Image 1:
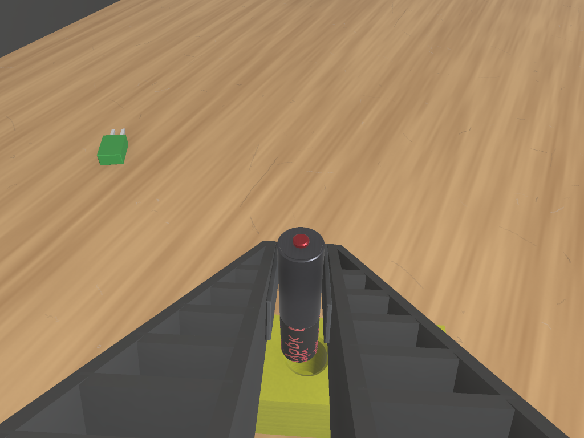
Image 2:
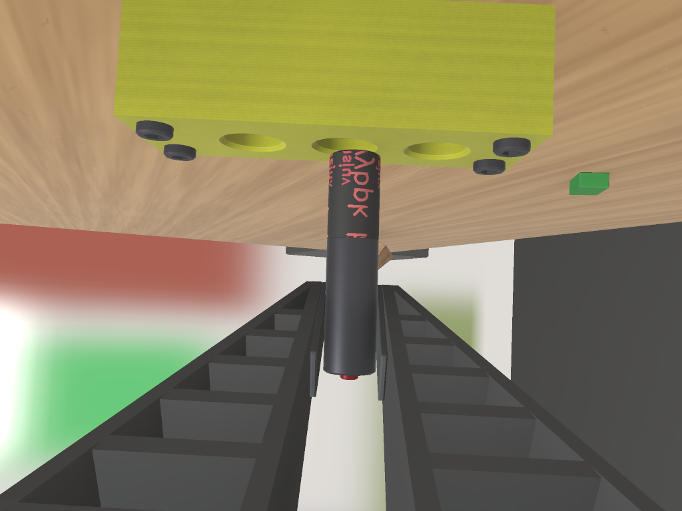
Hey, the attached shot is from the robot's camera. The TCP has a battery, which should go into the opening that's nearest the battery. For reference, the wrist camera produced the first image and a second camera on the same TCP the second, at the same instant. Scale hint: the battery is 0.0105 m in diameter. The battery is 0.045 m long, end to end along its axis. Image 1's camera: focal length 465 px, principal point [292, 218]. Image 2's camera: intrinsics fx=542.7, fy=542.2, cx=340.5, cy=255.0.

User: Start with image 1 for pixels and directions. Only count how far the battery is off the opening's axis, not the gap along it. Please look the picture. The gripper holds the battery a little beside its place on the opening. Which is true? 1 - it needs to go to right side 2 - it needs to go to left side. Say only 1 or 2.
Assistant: 1

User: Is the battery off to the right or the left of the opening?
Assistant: It's off to the left.

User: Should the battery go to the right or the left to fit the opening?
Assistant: It should go to the right.

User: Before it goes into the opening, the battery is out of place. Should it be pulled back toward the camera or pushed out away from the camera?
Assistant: Pulled back

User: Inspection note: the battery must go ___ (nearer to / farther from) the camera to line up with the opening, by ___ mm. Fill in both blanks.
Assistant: Nearer to, 2 mm
